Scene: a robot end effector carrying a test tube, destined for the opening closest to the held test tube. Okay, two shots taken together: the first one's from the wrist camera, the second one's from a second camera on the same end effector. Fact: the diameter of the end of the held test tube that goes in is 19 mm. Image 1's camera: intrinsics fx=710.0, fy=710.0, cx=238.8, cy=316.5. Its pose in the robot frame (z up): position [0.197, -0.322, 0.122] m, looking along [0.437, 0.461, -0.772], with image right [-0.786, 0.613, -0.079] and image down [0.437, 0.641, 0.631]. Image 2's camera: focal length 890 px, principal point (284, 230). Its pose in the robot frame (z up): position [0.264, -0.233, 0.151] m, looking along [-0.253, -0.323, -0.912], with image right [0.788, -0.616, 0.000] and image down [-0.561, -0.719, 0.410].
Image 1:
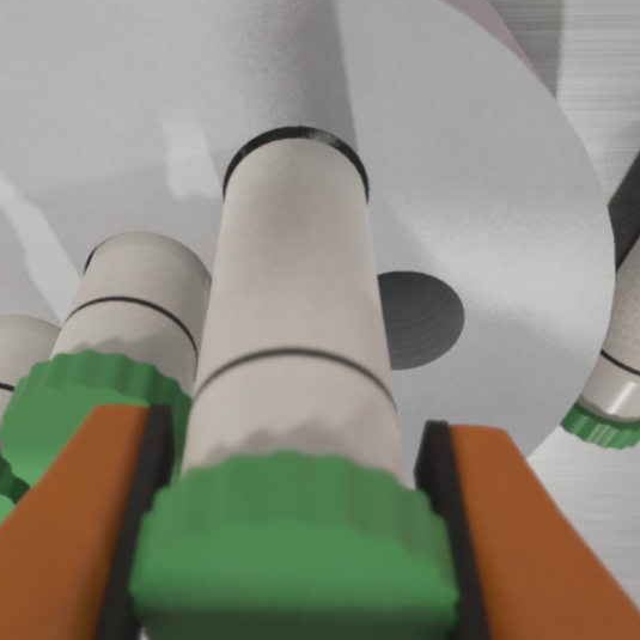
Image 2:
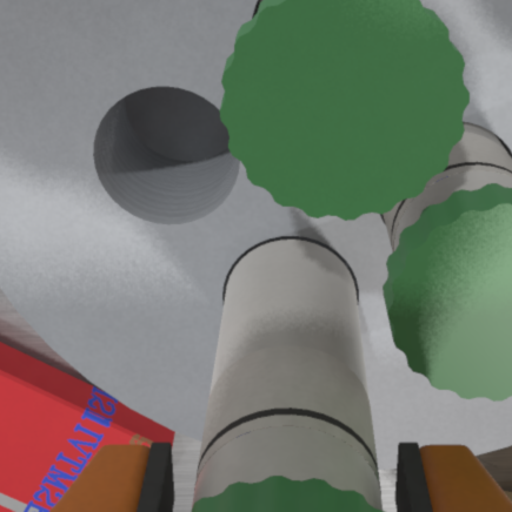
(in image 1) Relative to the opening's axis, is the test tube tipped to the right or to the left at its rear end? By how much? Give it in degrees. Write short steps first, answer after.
Tip at (294, 199)
50 mm back along its center line: (292, 500)
If it were straight, that would be at (283, 499)
The difference has a component of 8.5 px to the right
At about 11.97 px/mm, that's 8.5 / 11.97 = 0.7 mm
Its rear end leans asin(0.7 / 50) = 1° that way, so its tip points to the left
Answer: Right, 1°

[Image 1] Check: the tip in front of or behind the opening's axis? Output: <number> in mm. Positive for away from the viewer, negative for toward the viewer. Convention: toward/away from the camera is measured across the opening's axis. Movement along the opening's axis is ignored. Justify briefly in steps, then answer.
Image 1: tip at (294, 199), opening at (295, 194)
Image 2: tip at (290, 295), opening at (290, 297)
Let g be the gap along the axis, d the offset away from image 1's camera, and s the offset to the right in image 1
s ≈ 0.0 mm
In image 1 it looks 0.6 mm out along the axis: 0.49 g + 0.87 d = 0.6
In image 2 it looks -0.4 mm out along the axis: 0.48 g - 0.88 d = -0.4
Solving: g = 0.2 mm, d = 0.6 mm
Answer: 0.6
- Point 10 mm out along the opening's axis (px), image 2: (291, 332)
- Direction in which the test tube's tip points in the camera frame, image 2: [0.01, -0.41, 0.91]
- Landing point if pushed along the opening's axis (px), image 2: (290, 294)
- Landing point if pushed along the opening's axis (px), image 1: (294, 198)

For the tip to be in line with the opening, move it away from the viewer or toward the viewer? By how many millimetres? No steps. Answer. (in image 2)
Away, 0.6 mm

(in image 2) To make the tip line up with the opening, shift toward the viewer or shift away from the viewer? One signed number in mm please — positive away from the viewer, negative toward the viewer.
0.6

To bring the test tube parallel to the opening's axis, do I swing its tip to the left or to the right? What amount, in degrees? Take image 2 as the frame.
Left, 1°
